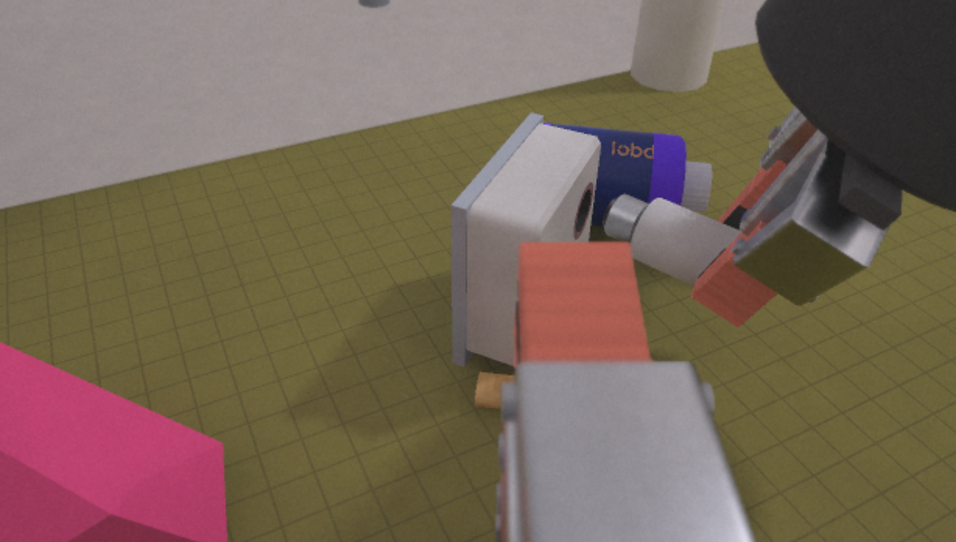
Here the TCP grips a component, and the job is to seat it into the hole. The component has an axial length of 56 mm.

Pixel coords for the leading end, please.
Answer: (611, 212)
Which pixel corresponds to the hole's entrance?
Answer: (583, 210)
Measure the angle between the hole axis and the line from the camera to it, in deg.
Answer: 78 deg
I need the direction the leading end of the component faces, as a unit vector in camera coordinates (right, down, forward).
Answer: [-0.78, -0.40, 0.48]
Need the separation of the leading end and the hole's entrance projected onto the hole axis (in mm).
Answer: 10.1 mm
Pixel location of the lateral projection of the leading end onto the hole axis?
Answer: (611, 218)
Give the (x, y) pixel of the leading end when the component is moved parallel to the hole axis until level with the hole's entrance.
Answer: (583, 204)
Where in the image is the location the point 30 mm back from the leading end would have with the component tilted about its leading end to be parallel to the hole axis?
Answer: (698, 235)
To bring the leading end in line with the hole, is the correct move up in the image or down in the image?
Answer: down
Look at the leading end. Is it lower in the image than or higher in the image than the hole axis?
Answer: higher
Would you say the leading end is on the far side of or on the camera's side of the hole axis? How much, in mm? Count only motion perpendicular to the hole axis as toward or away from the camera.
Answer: Can't tell exactly from this view: probably between 10.0 mm to the camera's side and 2.0 mm to the far side. I'd look again from closer, or from another side.
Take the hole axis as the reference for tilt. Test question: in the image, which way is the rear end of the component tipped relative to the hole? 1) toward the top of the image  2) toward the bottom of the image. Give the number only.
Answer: 2
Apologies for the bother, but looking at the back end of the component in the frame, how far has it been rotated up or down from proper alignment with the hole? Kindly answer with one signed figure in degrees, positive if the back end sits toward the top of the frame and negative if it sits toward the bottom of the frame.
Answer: -9°
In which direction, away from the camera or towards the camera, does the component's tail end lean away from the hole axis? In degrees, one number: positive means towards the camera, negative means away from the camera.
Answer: 11
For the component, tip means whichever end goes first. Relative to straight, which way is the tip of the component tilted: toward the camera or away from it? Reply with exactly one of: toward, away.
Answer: away
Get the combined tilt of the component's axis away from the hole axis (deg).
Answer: 14 deg
